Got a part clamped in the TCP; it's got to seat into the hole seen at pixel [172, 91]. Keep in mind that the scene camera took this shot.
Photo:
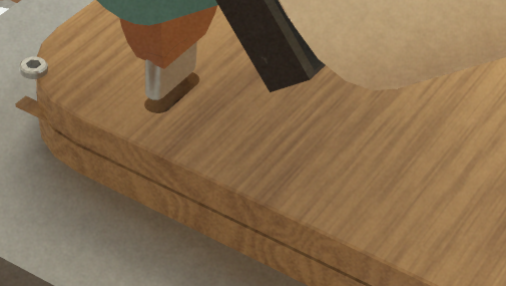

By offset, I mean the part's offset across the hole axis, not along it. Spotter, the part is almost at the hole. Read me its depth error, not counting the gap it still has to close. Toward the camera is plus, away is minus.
+17.1 mm
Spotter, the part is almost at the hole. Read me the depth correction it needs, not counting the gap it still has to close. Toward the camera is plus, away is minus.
-17.1 mm
